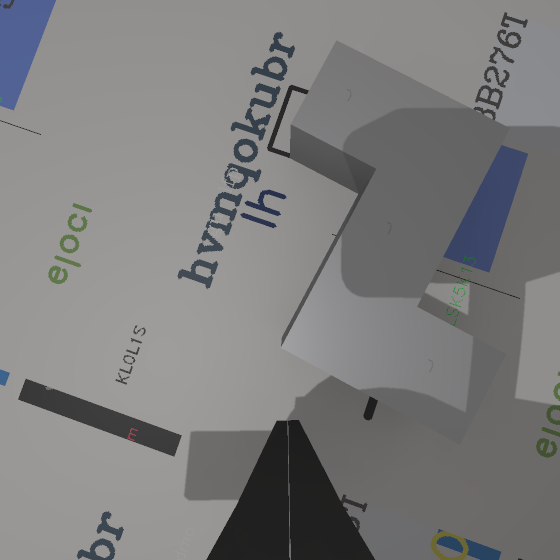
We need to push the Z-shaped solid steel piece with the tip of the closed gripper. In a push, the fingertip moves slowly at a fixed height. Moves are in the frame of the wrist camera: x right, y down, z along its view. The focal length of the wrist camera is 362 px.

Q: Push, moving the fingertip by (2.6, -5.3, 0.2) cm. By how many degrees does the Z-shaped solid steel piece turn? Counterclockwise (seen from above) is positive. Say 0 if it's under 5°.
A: 0
